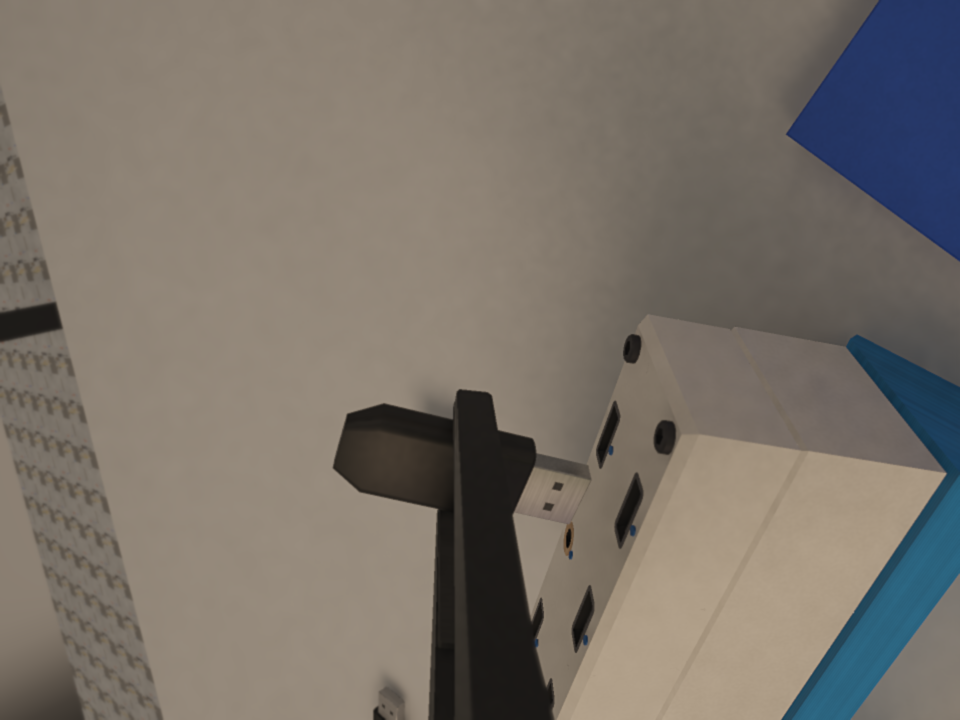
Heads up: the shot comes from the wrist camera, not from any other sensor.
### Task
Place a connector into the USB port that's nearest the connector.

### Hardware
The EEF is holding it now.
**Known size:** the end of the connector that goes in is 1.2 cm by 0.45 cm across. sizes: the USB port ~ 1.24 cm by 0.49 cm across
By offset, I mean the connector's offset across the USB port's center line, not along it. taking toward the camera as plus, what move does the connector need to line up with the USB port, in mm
+6.4 mm
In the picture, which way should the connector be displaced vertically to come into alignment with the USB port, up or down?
Down
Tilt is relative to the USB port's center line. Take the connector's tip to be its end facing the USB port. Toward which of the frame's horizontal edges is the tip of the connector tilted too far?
Toward the bottom edge
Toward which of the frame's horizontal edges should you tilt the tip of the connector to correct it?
Toward the top edge
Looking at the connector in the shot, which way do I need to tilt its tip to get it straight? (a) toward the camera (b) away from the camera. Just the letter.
a
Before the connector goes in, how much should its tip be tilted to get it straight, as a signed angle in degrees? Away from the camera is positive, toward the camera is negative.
-3°
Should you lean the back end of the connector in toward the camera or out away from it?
away
